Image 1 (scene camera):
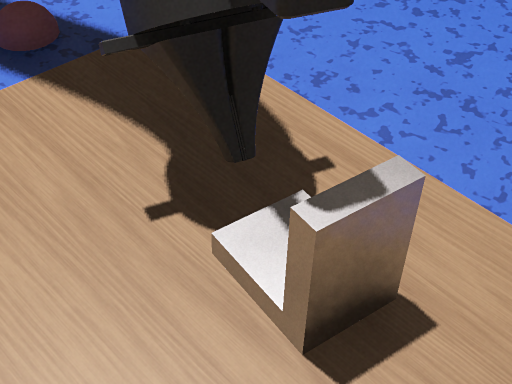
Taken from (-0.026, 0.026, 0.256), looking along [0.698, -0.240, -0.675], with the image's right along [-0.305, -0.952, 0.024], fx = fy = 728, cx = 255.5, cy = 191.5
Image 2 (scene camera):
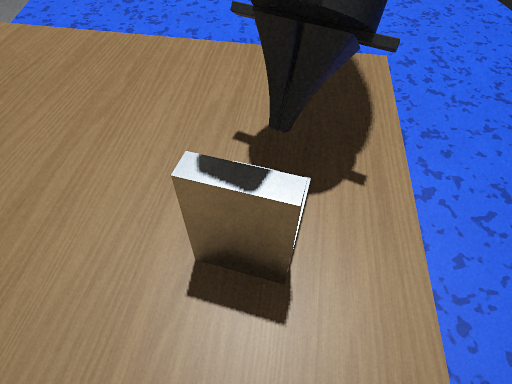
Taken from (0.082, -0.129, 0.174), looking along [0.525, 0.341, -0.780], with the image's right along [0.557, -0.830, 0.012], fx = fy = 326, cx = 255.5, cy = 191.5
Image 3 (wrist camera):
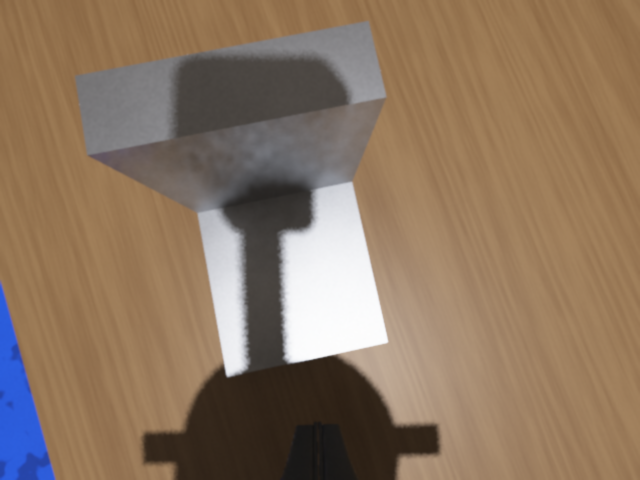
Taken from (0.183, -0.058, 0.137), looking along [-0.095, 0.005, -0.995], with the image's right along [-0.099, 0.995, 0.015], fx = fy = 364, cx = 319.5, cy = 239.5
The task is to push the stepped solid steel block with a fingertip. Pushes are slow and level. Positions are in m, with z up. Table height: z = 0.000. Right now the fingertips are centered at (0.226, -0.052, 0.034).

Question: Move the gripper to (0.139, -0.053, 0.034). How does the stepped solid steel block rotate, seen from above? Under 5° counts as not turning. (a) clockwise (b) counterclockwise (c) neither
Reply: b
